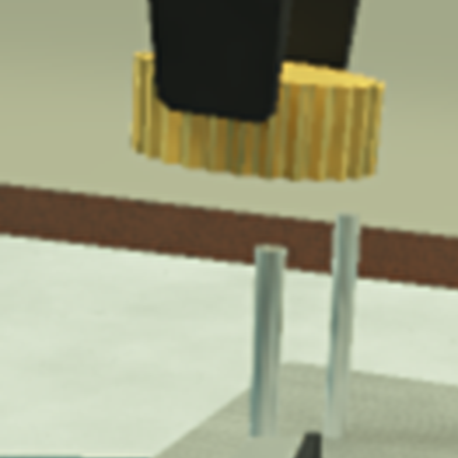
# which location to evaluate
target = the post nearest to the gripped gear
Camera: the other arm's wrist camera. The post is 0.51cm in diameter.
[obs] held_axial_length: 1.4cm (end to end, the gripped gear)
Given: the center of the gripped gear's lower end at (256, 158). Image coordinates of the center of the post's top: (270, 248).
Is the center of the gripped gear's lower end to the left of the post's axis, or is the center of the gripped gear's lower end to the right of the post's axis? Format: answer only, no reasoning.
Left
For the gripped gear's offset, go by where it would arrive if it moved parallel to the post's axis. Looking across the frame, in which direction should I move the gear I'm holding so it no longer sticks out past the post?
To the right.
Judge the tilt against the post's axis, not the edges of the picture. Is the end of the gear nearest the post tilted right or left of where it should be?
left
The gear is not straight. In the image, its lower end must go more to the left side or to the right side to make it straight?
right
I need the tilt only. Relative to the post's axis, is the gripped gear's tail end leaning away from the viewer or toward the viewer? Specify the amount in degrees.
2° toward
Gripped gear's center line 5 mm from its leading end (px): (258, 127)
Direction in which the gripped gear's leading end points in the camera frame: [-0.13, 0.94, 0.33]
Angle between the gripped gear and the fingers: 0°
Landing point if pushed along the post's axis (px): (253, 246)
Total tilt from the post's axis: 3°
